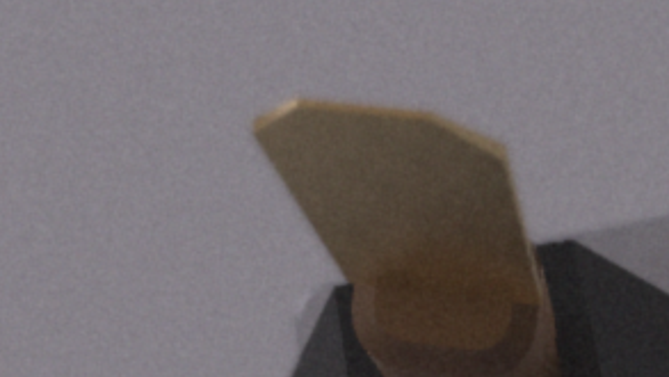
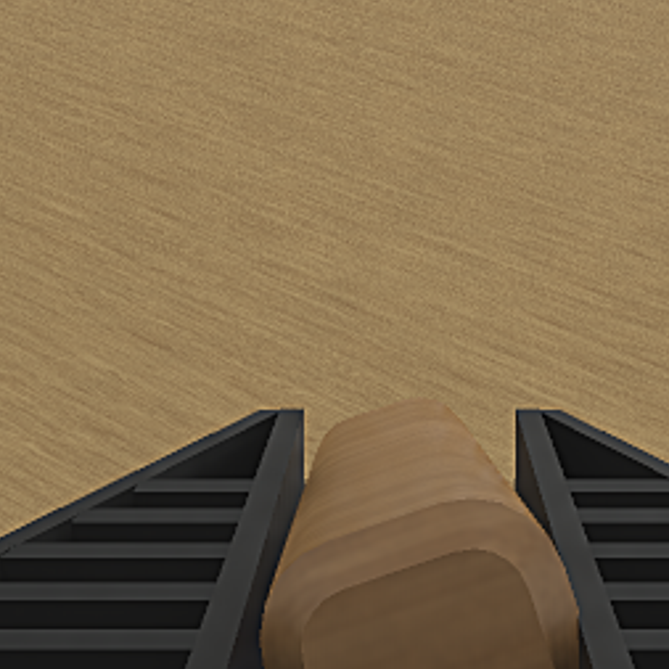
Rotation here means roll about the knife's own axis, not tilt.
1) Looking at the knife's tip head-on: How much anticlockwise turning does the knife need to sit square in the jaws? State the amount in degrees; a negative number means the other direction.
18
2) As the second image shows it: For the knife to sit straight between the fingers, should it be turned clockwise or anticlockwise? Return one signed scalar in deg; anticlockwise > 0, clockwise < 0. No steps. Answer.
-18
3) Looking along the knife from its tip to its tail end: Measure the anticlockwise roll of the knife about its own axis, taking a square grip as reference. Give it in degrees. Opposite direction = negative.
-18
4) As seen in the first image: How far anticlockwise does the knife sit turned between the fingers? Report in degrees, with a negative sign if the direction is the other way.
-18
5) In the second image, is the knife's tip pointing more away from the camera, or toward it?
Away
